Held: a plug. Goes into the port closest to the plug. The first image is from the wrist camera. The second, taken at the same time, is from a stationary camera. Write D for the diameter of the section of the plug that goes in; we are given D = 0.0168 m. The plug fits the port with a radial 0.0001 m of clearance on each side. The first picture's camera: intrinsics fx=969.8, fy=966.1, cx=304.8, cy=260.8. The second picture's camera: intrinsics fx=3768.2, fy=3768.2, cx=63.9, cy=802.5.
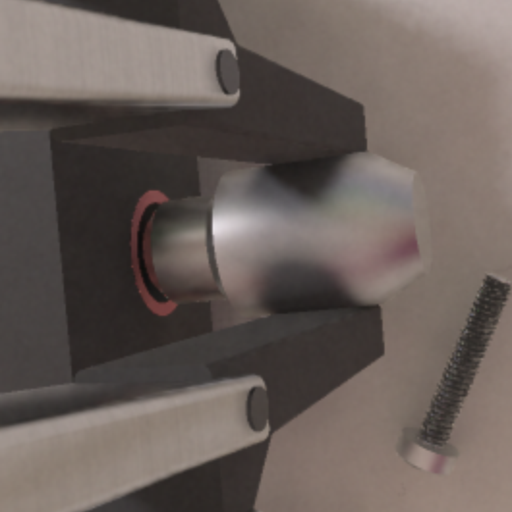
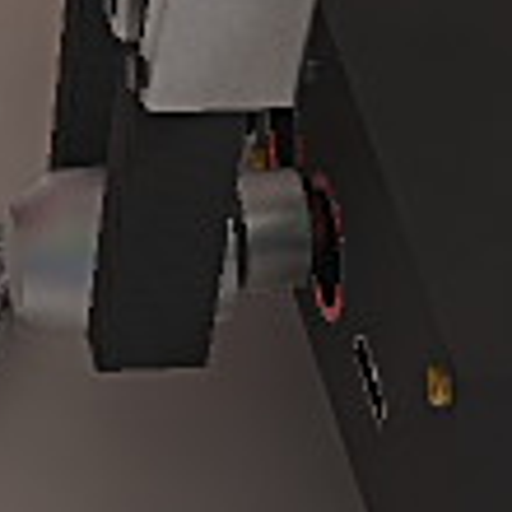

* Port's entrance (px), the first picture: [159, 252]
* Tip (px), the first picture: [159, 254]
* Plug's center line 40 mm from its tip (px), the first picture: [402, 224]
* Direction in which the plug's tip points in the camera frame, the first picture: [-0.96, 0.11, 0.27]
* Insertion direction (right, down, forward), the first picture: [-0.96, 0.08, 0.28]
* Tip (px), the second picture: [313, 223]
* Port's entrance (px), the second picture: [325, 248]
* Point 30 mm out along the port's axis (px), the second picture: [116, 268]
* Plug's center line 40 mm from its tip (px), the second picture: [33, 259]
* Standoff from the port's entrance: 2.0 mm
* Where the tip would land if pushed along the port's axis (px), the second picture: [327, 222]
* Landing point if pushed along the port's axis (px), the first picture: [148, 254]
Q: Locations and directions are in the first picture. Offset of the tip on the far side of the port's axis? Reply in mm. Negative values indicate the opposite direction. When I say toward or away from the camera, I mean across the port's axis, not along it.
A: -4.5
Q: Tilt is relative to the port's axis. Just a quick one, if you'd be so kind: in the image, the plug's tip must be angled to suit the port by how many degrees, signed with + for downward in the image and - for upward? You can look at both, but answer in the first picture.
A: -2°
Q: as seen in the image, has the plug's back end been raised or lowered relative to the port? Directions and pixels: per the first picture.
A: it's been raised.
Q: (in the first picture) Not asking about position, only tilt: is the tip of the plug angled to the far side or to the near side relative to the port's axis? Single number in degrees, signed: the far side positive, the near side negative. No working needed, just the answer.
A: -1
